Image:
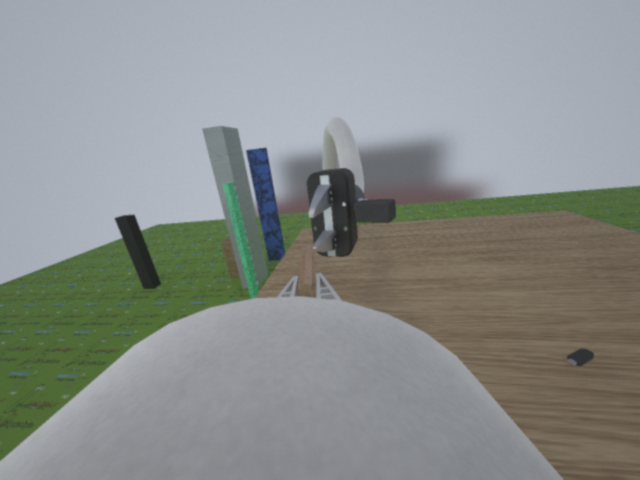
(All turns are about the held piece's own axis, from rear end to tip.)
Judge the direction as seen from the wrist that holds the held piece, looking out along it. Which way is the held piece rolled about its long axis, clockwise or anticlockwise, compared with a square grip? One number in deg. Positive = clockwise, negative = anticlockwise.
13
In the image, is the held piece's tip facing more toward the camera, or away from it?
Away
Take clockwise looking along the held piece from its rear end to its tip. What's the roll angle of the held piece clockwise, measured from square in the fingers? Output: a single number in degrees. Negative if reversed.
13
